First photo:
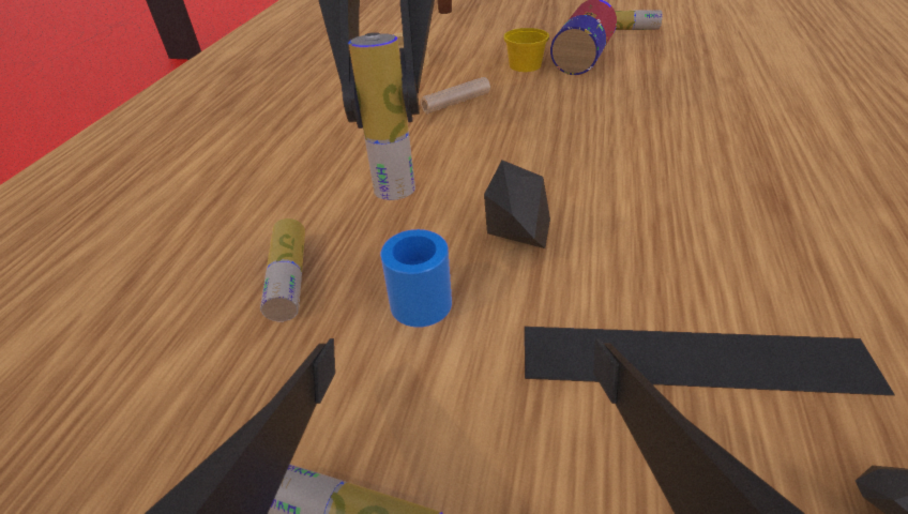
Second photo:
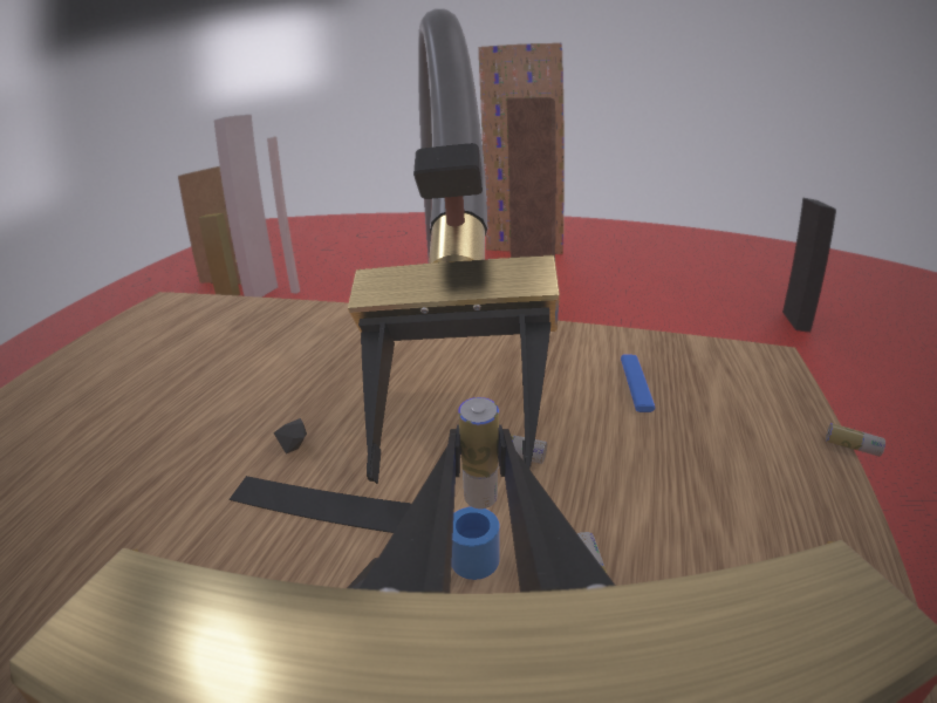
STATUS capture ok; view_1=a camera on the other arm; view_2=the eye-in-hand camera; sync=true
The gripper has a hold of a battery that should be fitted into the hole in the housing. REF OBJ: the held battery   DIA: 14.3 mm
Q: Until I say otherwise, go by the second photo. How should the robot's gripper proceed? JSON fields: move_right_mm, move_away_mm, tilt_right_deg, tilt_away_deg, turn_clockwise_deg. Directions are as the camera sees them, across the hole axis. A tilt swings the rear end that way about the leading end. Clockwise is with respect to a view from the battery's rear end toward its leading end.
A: {"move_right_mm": -4.2, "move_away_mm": 4.0, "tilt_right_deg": 0, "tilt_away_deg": 6, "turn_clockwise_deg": 0}

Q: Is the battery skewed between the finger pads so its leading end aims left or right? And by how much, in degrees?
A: 2° right
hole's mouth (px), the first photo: (414, 249)
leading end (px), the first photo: (394, 190)
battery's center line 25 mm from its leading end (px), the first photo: (384, 121)
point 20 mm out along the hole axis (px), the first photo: (408, 205)
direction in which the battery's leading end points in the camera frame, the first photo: [0.07, 0.82, 0.57]
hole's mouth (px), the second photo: (472, 525)
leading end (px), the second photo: (480, 496)
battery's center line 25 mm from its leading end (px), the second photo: (479, 457)
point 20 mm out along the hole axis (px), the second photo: (471, 496)
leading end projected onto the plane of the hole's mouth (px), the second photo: (482, 531)
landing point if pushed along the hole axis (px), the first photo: (402, 244)
